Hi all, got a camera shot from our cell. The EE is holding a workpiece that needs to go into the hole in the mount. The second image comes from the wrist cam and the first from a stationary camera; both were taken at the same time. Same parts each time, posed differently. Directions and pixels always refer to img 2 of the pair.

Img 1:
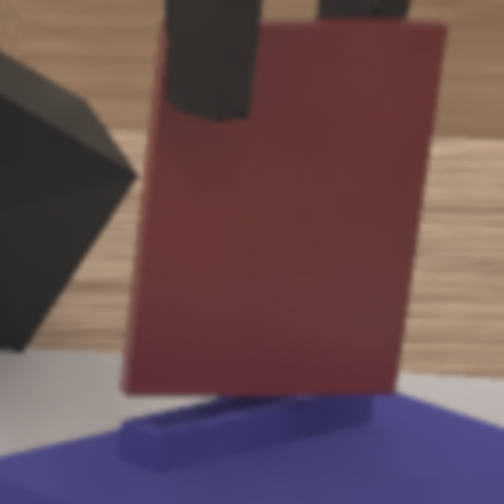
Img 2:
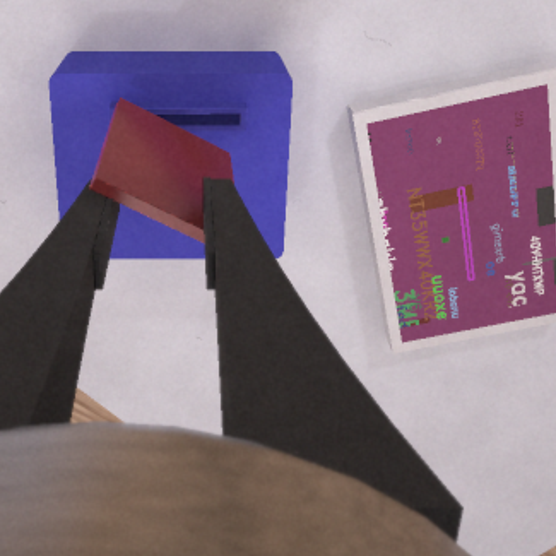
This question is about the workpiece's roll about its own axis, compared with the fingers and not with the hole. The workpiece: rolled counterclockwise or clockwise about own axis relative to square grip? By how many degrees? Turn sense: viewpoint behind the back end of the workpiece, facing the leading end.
Clockwise, 29 degrees
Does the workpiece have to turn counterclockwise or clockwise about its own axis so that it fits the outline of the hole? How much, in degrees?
Counterclockwise, 29 degrees
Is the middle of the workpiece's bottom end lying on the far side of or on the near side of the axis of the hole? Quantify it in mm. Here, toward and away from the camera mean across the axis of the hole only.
Far side, 2.4 mm
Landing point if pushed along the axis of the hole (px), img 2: [173, 127]

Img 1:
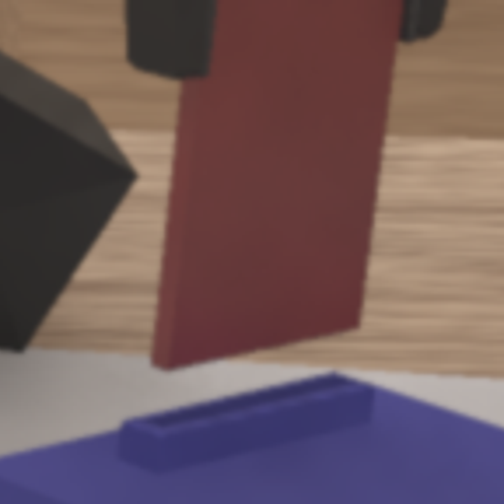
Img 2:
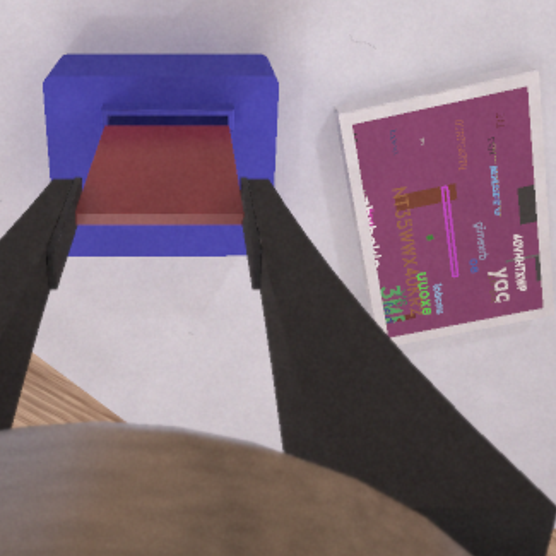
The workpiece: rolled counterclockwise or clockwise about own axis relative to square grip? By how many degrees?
0 degrees
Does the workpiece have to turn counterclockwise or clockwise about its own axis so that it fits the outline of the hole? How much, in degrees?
0 degrees
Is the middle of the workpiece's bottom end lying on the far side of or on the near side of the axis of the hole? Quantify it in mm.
0.0 mm
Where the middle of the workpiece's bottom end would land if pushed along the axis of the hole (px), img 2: [167, 121]

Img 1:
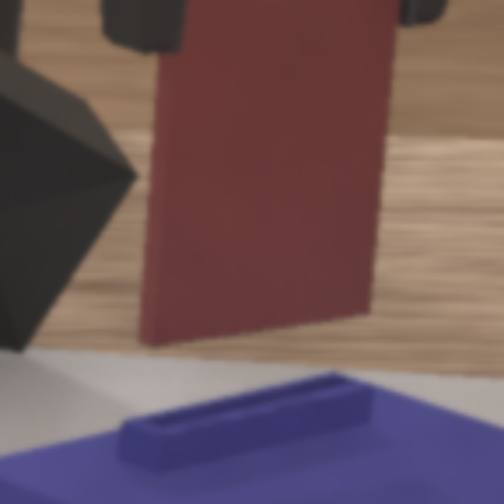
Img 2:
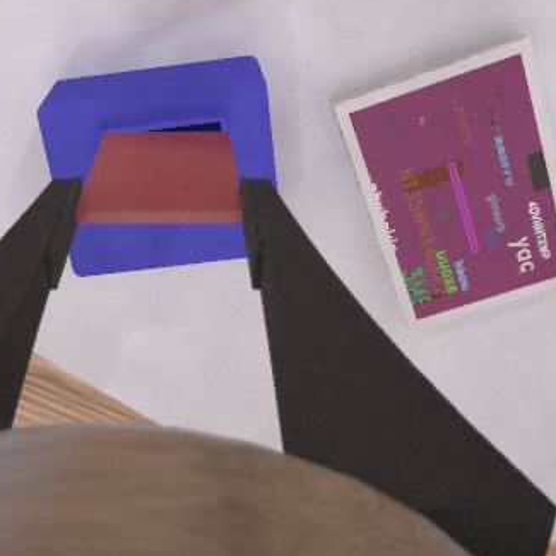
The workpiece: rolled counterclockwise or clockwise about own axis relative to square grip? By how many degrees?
0 degrees
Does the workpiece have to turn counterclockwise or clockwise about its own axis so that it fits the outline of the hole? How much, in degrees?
Counterclockwise, 8 degrees
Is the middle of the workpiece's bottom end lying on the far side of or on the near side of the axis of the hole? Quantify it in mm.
Near side, 3.3 mm
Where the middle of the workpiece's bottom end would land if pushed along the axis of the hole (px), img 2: [168, 125]

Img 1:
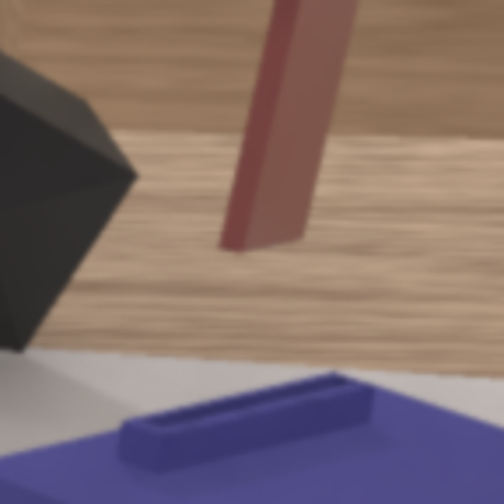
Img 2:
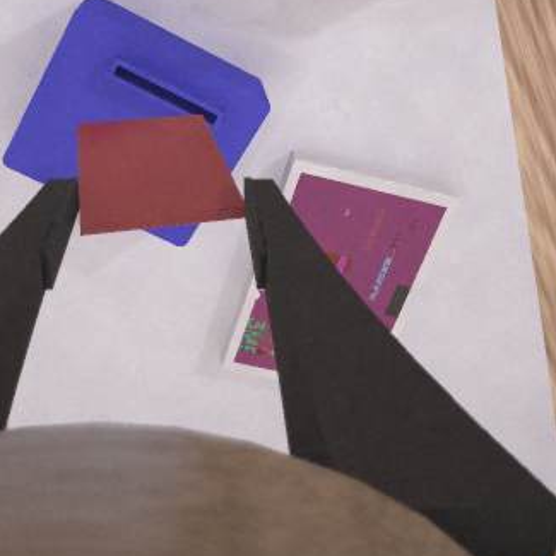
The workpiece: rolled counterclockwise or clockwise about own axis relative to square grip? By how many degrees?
0 degrees
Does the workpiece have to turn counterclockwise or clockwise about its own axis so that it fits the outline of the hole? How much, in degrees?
Clockwise, 28 degrees
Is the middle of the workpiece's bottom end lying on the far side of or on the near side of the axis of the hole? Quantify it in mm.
Far side, 1.5 mm
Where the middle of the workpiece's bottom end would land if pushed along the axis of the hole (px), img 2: [146, 97]

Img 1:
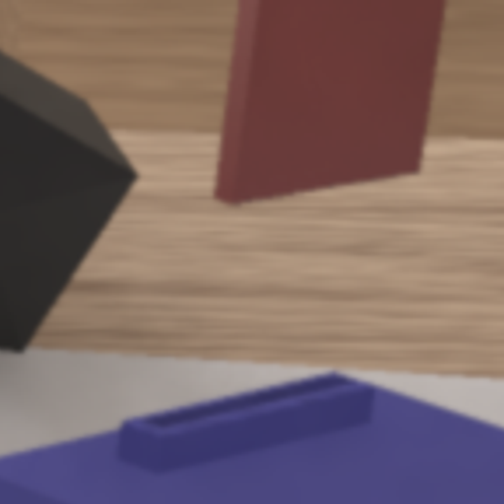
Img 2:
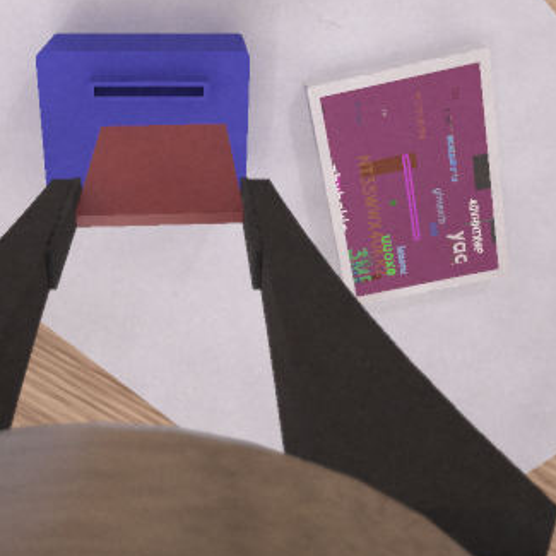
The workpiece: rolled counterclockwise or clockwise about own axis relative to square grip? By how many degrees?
Counterclockwise, 1 degree
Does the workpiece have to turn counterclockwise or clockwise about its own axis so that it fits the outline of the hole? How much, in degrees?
Clockwise, 1 degree
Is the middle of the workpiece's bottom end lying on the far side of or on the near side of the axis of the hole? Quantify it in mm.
Far side, 0.8 mm
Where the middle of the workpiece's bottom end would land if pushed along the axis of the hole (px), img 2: [167, 96]

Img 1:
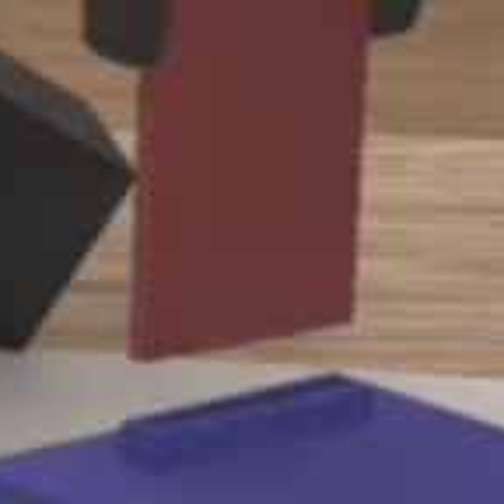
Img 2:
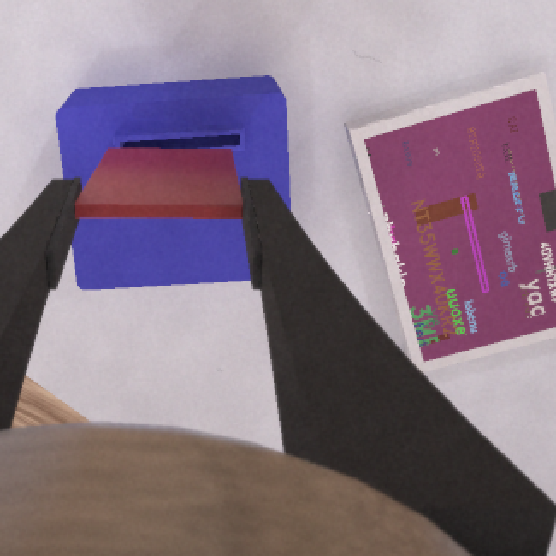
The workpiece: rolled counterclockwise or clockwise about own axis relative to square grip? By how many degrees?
0 degrees
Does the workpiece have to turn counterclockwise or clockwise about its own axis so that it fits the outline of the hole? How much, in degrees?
Counterclockwise, 4 degrees
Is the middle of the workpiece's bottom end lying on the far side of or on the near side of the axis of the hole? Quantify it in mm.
Far side, 0.3 mm
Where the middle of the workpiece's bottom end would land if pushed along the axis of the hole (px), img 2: [170, 143]
